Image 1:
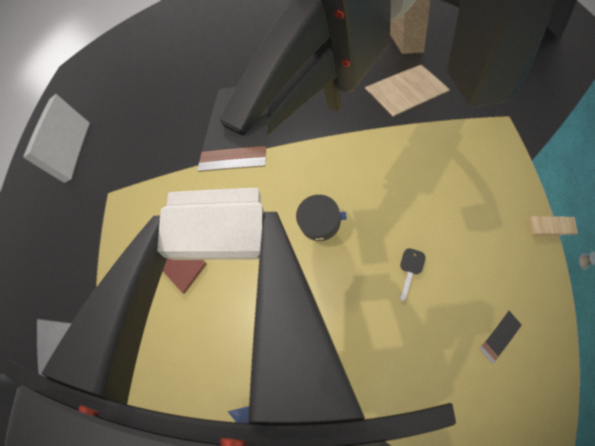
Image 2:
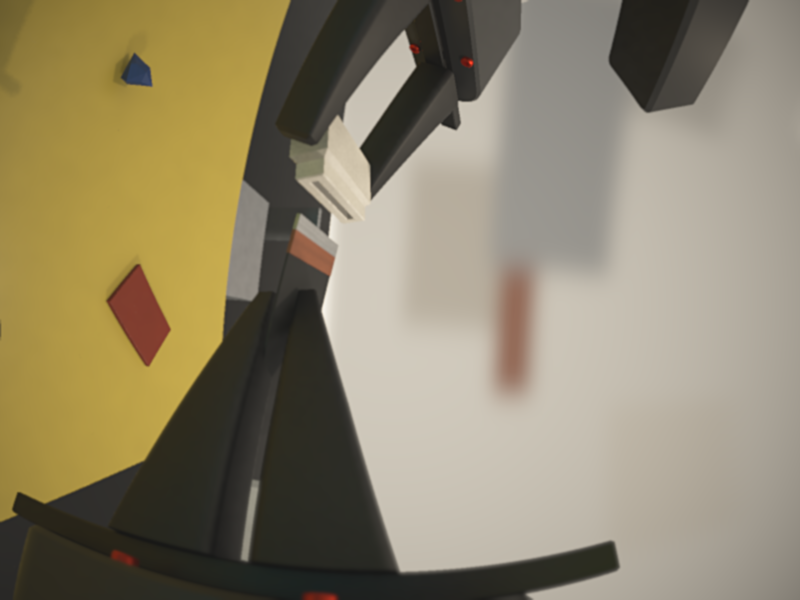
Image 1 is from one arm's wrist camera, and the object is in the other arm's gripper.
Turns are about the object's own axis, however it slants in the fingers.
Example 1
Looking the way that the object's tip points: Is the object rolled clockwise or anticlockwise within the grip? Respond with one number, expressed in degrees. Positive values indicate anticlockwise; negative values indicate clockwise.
11.4

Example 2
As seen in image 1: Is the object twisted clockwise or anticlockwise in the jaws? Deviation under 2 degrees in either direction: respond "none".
Clockwise

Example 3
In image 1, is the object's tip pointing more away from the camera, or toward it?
Toward

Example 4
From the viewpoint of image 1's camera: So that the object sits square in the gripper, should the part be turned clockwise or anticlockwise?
Anticlockwise

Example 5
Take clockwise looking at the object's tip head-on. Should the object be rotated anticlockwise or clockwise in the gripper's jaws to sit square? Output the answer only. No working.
Anticlockwise
